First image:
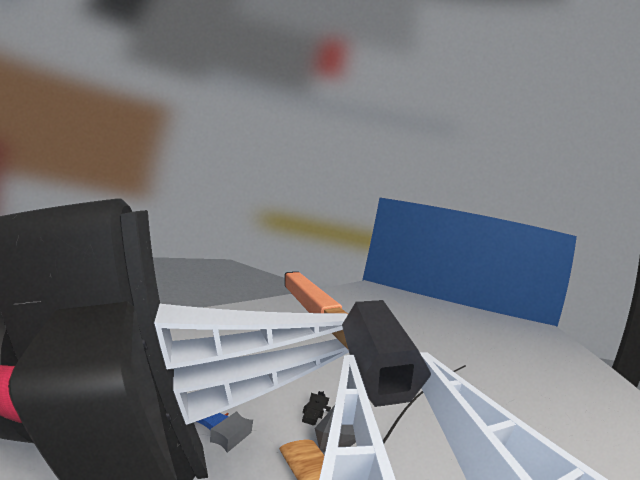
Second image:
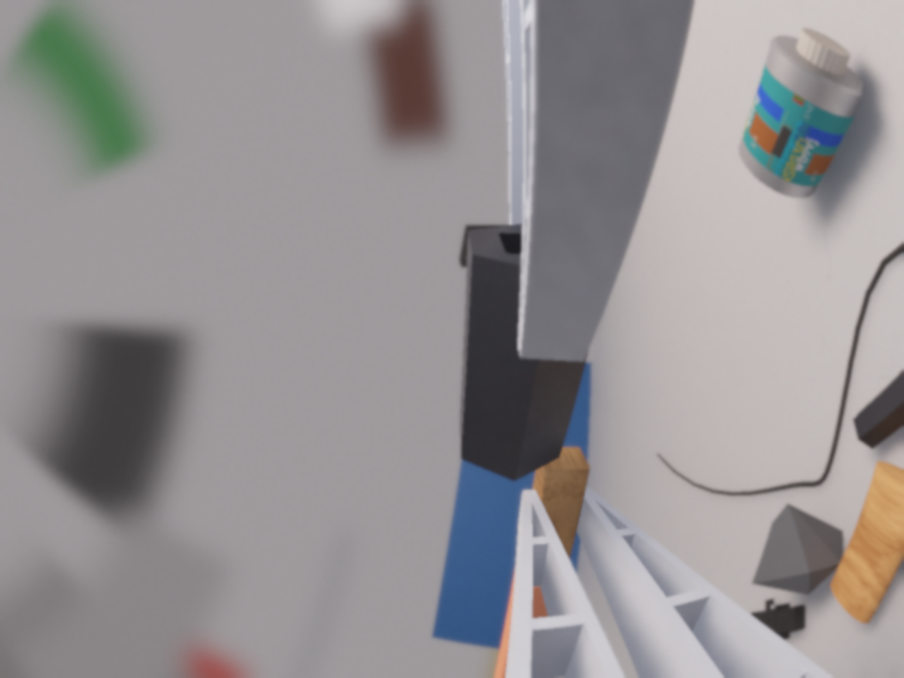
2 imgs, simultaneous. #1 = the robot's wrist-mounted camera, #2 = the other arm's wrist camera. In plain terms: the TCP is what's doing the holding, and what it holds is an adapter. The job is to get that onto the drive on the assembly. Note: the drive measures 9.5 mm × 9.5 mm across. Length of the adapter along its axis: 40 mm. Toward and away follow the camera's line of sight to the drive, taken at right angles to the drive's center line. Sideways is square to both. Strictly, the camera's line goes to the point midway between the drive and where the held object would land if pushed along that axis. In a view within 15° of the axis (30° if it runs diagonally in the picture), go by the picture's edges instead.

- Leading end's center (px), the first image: [368, 322]
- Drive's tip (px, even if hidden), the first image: [362, 343]
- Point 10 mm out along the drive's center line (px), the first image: [374, 354]
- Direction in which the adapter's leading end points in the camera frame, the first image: [-0.04, -0.15, 0.99]
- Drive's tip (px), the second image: [563, 457]
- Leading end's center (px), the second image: [507, 439]
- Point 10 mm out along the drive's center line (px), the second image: [569, 414]
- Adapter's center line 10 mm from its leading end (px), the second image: [514, 401]
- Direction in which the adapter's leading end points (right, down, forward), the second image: [-0.02, 0.85, 0.53]
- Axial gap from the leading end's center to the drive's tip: 4.7 mm
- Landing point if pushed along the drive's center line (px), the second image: [506, 459]
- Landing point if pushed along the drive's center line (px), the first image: [363, 318]

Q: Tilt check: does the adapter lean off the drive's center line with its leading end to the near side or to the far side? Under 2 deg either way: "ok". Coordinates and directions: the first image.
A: Far side

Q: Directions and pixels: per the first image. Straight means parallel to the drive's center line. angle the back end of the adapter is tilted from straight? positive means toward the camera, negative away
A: +14°

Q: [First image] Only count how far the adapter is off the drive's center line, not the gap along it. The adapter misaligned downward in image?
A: No

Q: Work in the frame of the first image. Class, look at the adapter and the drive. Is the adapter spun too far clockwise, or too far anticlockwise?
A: anticlockwise

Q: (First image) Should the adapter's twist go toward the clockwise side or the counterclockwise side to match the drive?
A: clockwise

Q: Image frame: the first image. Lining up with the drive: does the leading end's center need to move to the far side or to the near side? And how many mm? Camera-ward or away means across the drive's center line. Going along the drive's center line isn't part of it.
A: 8.8 mm to the far side

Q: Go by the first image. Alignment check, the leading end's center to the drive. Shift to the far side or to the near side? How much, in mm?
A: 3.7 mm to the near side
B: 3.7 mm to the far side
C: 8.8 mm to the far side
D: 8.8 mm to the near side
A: C
